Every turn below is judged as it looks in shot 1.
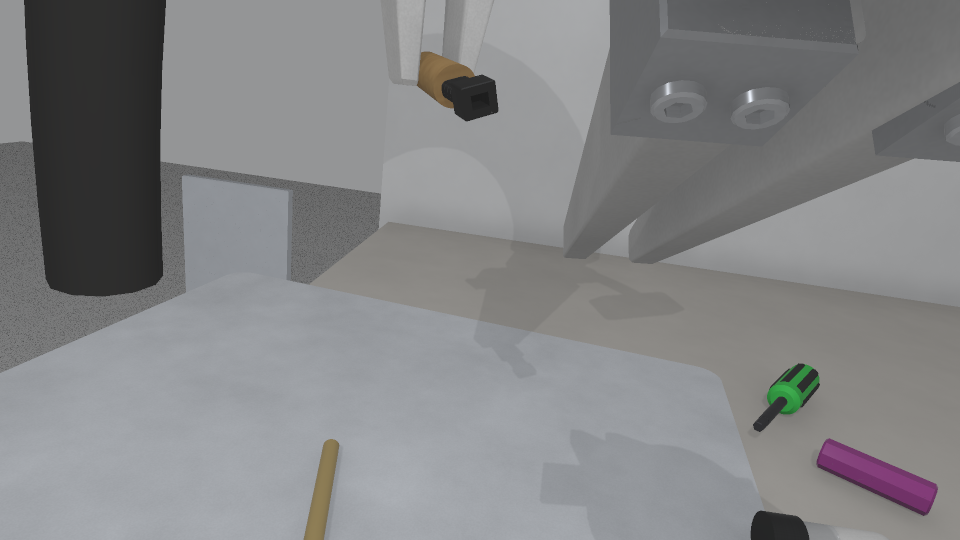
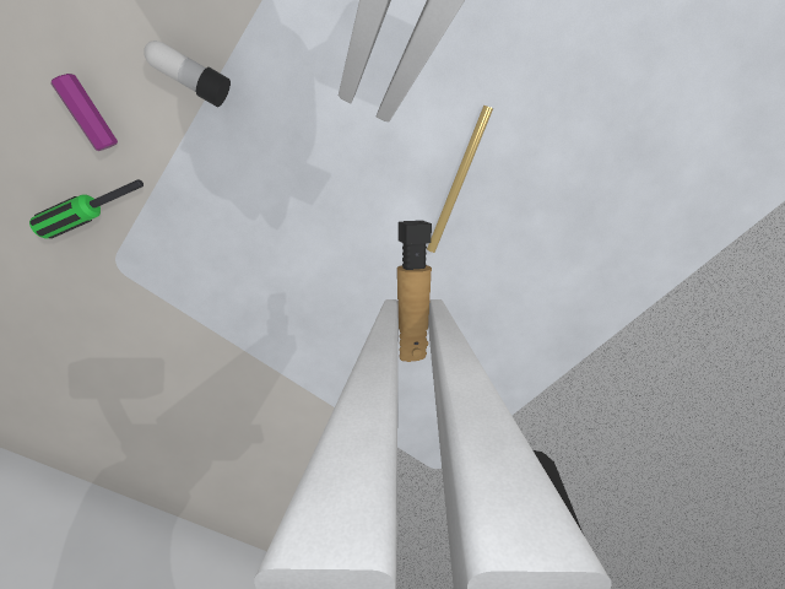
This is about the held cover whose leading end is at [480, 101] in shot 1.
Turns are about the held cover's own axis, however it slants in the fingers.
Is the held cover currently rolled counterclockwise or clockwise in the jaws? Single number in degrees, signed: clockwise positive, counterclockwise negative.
-20.0
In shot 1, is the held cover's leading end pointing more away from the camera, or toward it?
Toward
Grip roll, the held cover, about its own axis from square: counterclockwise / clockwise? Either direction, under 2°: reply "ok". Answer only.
Counterclockwise
